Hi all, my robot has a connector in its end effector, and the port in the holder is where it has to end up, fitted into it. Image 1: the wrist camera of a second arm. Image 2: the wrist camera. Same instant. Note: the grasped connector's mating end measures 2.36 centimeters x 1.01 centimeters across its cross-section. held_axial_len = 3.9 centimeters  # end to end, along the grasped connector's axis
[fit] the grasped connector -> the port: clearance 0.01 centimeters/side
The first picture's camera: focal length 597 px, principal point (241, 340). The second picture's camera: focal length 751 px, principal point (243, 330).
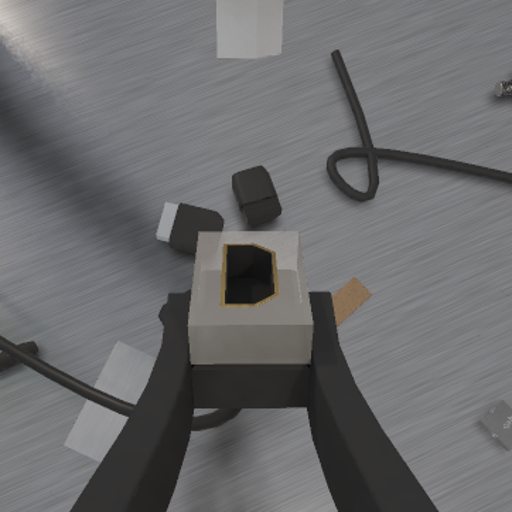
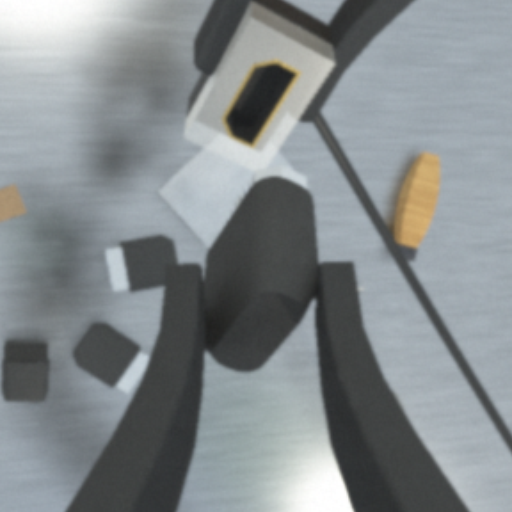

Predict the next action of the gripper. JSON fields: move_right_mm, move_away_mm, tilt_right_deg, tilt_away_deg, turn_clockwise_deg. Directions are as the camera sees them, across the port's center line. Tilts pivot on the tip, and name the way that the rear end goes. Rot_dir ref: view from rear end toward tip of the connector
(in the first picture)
{"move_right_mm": 0.0, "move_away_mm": 0.1, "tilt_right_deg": -1, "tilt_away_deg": 0, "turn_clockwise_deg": 0}
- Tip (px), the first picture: (249, 42)
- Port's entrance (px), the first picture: (249, 272)
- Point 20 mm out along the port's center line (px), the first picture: (249, 185)
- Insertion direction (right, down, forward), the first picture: [0.01, 0.79, 0.62]
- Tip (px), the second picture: (258, 206)
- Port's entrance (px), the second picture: (256, 102)
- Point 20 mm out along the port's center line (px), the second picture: (257, 143)
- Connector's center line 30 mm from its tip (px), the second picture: (257, 300)
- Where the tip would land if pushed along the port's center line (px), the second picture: (256, 102)
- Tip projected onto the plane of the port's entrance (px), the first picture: (249, 273)
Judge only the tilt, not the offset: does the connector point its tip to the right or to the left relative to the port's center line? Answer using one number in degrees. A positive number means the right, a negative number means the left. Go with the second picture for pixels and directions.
+1
